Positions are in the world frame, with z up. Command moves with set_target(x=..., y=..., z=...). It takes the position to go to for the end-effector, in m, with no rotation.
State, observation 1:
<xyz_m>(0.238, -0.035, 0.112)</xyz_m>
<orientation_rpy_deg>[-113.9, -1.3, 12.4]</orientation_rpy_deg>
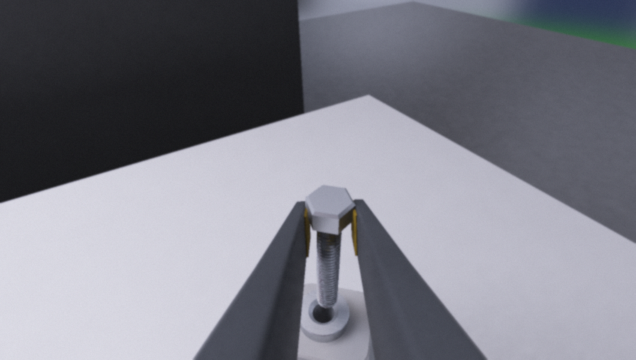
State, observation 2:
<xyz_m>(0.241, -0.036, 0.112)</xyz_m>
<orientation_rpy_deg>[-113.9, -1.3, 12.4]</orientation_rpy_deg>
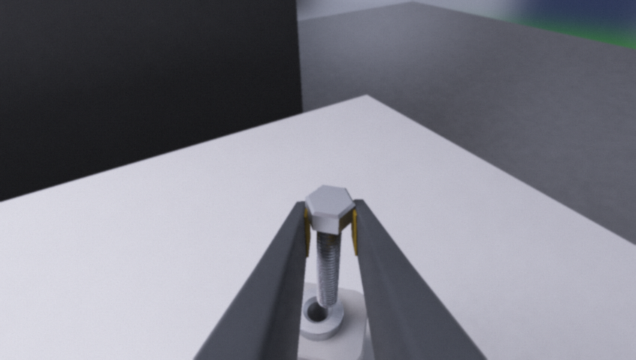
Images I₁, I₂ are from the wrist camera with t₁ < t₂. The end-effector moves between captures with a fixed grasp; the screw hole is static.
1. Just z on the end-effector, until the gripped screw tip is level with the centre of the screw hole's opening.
set_target(x=0.241, y=-0.036, z=0.103)
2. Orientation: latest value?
[-113.9, -1.3, 12.4]
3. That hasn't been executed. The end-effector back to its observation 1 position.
set_target(x=0.238, y=-0.035, z=0.112)
